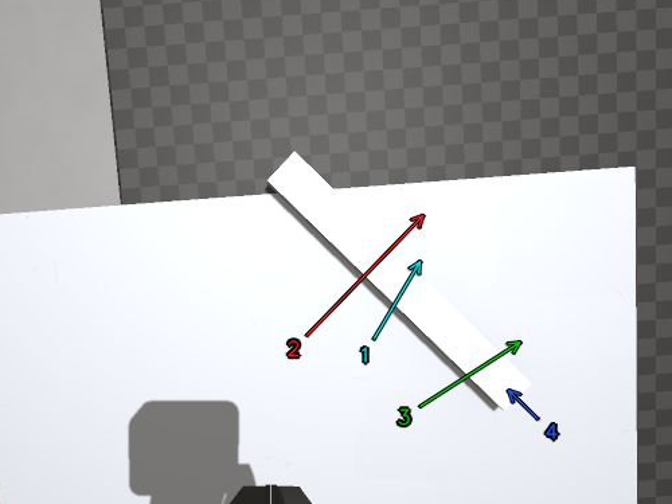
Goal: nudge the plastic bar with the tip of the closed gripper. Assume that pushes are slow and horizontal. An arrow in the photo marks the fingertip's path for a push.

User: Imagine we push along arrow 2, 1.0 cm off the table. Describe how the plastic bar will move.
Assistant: It slides, and turns clockwise by about 30° (seen from above).
